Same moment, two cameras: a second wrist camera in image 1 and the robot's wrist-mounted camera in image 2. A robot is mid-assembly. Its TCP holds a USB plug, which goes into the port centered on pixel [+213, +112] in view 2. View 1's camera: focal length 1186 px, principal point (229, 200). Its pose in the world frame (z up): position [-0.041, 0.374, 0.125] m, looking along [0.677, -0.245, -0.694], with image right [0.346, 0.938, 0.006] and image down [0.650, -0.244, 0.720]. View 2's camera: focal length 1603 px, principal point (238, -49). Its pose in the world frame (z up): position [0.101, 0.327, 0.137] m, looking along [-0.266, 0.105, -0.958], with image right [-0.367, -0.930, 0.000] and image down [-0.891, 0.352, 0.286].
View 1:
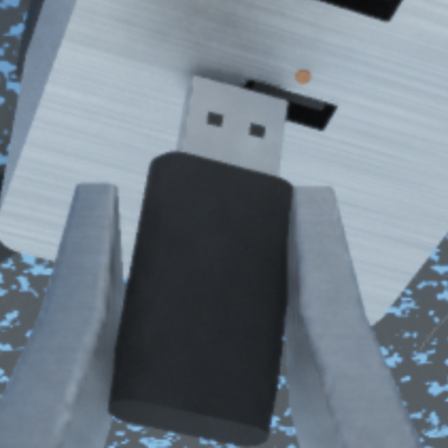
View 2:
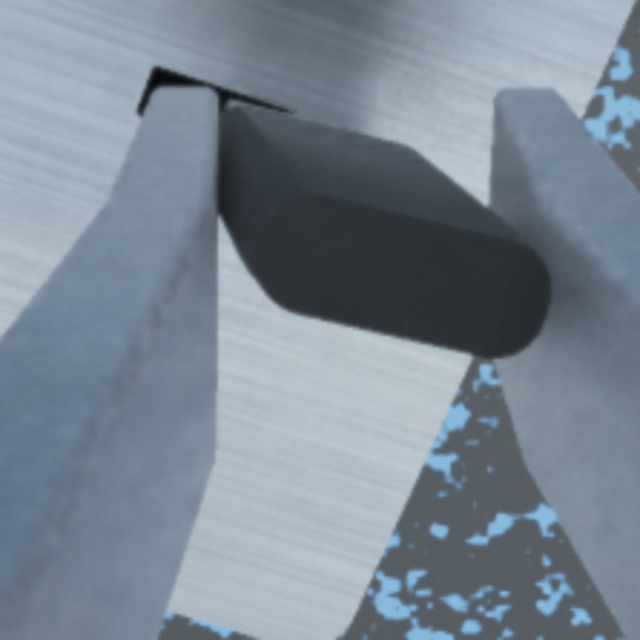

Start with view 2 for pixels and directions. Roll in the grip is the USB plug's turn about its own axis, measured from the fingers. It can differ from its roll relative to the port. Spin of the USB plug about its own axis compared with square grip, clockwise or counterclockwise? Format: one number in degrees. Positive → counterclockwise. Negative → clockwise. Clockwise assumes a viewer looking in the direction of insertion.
-15
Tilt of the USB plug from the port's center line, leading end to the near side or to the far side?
Far side
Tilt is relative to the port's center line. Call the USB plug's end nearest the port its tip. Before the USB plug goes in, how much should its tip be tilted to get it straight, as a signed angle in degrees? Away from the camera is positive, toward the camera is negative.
-13°
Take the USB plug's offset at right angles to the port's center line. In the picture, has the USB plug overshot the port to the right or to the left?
It has overshot to the right.
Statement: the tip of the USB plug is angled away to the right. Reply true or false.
false
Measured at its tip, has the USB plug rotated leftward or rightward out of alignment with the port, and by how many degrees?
Leftward, 7°
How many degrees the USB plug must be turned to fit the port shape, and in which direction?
4° clockwise
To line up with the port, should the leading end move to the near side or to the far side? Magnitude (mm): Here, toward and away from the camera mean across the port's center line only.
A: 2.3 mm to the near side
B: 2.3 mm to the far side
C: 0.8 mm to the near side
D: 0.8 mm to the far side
A
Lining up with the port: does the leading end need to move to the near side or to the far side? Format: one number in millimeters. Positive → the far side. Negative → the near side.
-2.3
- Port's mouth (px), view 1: (286, 105)
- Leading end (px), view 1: (236, 96)
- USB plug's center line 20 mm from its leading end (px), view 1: (215, 237)
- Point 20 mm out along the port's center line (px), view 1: (293, 222)
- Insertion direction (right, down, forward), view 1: [-0.01, -0.72, 0.69]
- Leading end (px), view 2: (290, 141)
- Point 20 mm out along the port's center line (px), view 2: (209, 220)
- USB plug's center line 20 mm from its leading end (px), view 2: (333, 193)
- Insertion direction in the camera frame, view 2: [0.00, -0.29, 0.96]
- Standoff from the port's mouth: 1.0 mm
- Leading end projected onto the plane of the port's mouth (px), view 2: (289, 137)
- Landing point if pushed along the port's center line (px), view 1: (236, 91)
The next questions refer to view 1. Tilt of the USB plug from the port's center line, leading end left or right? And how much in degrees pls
8 degrees right
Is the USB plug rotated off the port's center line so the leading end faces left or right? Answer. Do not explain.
Right
